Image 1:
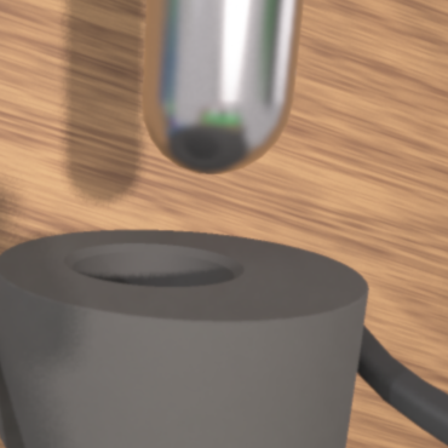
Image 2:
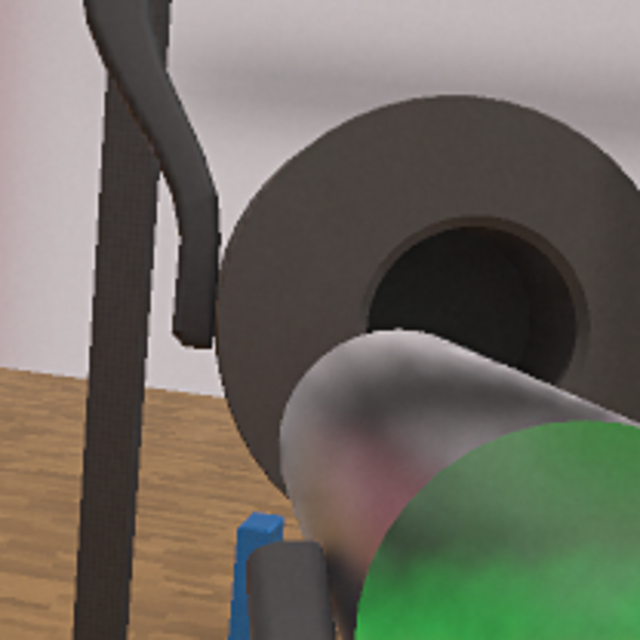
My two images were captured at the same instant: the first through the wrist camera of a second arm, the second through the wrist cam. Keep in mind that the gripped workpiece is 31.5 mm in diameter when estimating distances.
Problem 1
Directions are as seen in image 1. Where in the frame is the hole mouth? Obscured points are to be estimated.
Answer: (151, 262)

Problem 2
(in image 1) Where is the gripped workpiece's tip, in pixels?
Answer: (209, 172)

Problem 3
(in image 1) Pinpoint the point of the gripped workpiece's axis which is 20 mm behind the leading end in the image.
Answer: (216, 79)

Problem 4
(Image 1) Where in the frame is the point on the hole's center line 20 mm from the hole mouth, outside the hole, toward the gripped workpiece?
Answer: (156, 163)

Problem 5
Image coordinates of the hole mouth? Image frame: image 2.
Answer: (473, 333)

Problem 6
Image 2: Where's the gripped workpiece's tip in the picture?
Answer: (381, 431)

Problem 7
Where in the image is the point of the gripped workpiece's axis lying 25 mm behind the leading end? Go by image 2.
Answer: (406, 458)

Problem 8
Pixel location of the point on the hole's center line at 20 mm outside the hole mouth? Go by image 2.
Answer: (501, 342)

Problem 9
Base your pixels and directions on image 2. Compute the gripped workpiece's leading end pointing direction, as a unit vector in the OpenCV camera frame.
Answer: [-0.02, -0.14, 0.99]

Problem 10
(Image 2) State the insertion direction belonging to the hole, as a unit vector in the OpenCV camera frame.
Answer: [-0.02, -0.14, 0.99]

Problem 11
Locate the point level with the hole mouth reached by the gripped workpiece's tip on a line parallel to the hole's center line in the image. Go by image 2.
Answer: (367, 416)

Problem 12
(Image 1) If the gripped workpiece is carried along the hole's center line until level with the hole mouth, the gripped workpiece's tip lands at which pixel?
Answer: (204, 247)

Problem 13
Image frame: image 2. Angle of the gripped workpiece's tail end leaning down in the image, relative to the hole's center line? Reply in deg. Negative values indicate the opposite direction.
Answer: 0.0

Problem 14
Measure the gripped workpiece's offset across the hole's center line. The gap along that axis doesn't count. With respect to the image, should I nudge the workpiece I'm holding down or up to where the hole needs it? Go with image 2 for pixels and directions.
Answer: up

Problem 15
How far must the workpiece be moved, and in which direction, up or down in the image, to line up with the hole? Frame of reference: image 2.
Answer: 13 mm up

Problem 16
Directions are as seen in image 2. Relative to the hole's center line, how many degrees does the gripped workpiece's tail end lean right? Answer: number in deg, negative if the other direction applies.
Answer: 0.0
